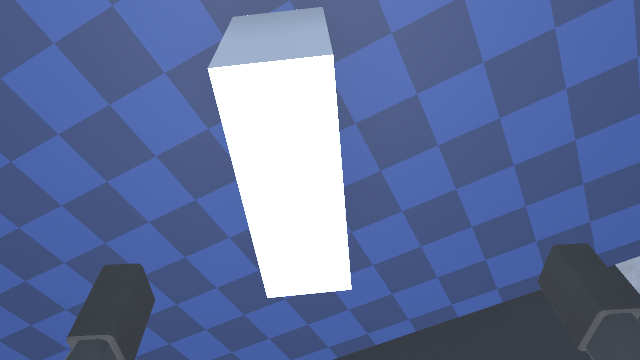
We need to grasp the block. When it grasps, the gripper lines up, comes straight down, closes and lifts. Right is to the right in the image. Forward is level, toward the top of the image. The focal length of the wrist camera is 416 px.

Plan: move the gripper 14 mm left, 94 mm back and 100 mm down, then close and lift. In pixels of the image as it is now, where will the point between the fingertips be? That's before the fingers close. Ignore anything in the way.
(301, 255)

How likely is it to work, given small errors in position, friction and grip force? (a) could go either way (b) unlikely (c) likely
b

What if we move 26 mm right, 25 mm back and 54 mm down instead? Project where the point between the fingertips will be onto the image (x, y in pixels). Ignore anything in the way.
(397, 213)

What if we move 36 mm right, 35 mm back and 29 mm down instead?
(432, 275)
